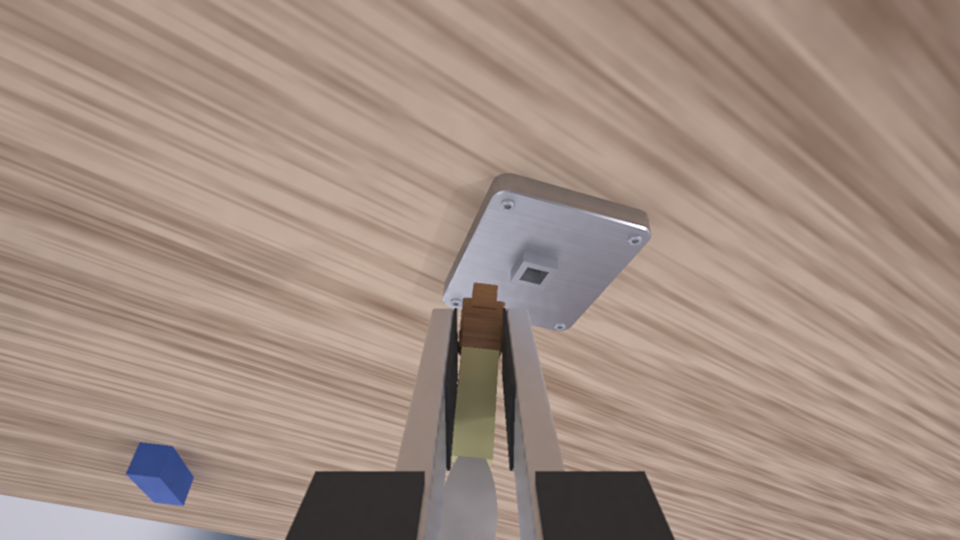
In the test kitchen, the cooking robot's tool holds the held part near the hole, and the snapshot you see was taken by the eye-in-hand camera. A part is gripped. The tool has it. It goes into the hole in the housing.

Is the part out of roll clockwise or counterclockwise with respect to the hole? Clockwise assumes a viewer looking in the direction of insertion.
counterclockwise
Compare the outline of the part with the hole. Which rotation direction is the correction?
Clockwise
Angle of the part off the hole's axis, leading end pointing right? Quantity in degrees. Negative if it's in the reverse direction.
1
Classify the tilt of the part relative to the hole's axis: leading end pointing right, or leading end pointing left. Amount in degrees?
right, 1°
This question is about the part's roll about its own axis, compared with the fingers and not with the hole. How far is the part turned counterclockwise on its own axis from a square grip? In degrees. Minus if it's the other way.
-6
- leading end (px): [484, 290]
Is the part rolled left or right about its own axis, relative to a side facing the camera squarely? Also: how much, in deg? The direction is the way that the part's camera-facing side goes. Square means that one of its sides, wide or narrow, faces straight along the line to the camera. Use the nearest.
right, 4°
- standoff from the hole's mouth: 23.8 mm
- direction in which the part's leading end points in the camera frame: [0.07, -0.80, 0.59]
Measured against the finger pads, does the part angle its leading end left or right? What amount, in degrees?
right, 4°
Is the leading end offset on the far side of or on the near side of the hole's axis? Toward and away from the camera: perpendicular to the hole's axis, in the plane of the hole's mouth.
near side
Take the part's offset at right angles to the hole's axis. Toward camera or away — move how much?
24.3 mm away from the camera.
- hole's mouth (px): [533, 276]
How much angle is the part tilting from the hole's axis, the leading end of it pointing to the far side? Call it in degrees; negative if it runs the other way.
-1
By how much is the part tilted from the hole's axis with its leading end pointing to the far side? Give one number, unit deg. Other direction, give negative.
-1
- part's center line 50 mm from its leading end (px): [471, 461]
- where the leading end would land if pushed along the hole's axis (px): [488, 229]
